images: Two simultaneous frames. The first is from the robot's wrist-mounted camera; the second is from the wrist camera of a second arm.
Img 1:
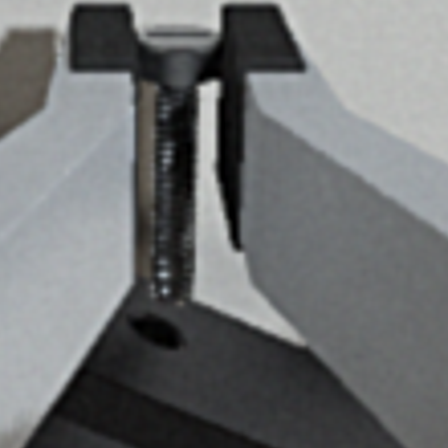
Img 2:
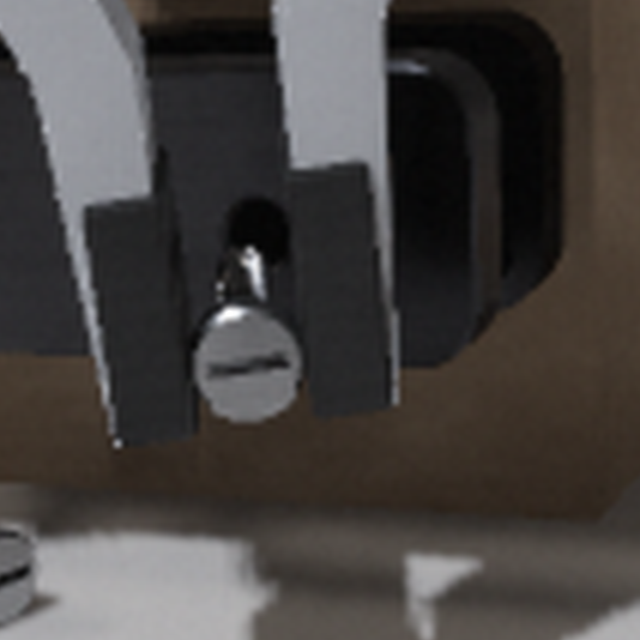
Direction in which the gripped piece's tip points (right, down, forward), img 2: [0.12, -0.43, 0.89]
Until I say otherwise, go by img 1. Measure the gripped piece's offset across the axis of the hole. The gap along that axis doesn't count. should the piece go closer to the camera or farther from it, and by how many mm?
closer to the camera, 2.4 mm
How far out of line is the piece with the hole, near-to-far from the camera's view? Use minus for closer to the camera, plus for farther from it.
+2.4 mm
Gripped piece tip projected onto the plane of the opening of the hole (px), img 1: (158, 320)
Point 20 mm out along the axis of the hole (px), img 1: (239, 180)
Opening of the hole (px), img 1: (157, 330)
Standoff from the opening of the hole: 3.6 mm
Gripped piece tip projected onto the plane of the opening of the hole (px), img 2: (259, 262)
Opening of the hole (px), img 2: (257, 236)
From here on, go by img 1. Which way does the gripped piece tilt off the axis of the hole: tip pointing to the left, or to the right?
Right
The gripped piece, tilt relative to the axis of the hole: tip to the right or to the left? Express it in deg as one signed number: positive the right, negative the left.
24
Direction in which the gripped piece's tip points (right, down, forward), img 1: [0.00, 0.95, 0.32]
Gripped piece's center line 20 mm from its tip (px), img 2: (245, 332)
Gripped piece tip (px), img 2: (243, 273)
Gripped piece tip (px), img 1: (172, 294)
